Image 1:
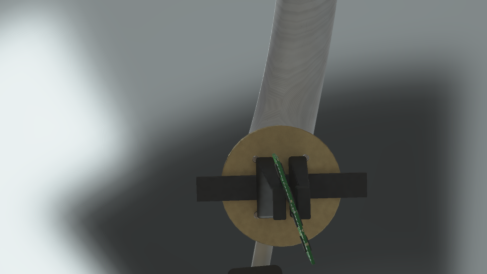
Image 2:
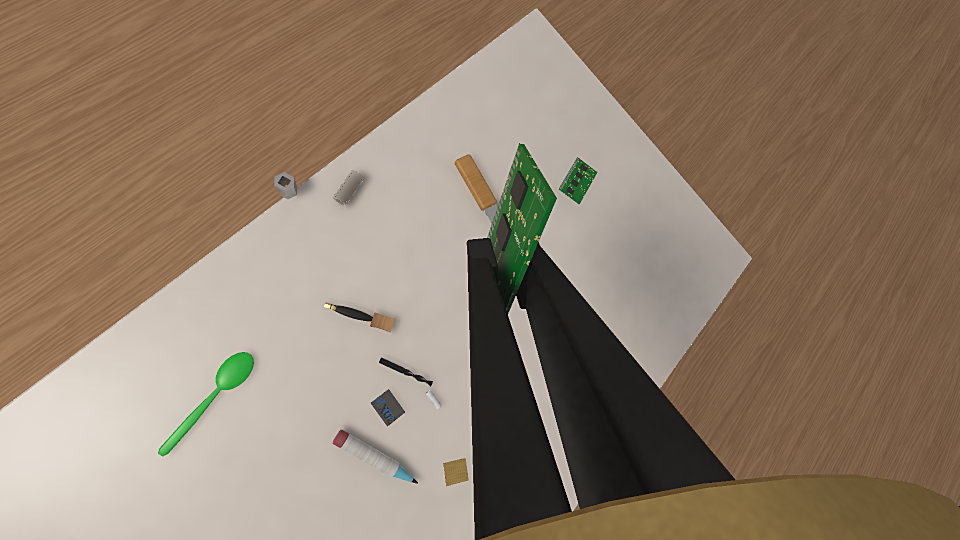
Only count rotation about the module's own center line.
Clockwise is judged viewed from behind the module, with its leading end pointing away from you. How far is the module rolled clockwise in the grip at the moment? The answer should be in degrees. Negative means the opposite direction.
18
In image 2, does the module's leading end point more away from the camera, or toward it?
Away
